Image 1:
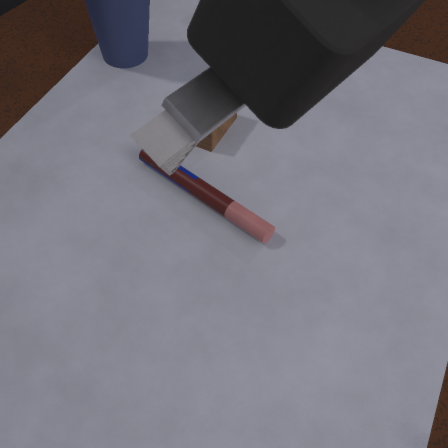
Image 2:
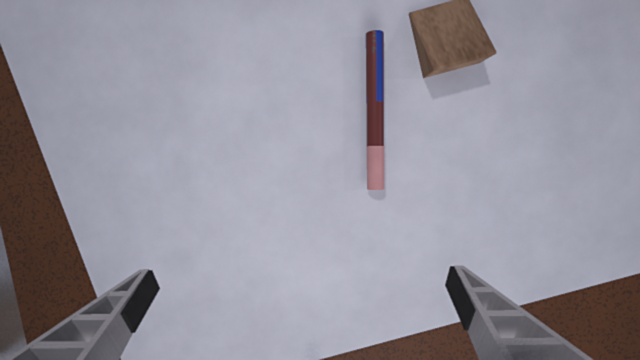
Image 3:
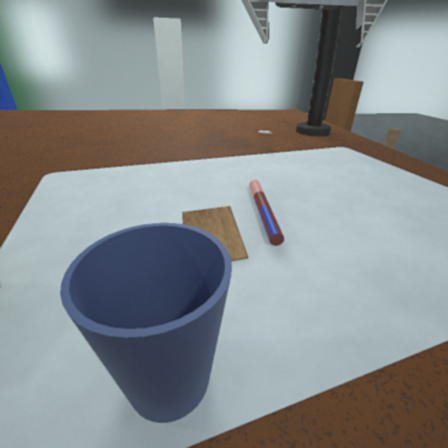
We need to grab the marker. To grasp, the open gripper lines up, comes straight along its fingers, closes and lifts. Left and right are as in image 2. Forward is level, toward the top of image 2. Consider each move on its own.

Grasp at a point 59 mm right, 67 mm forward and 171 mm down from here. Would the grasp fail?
No.

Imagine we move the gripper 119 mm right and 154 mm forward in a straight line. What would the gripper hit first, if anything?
Nothing

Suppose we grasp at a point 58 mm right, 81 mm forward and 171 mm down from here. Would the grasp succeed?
Yes.
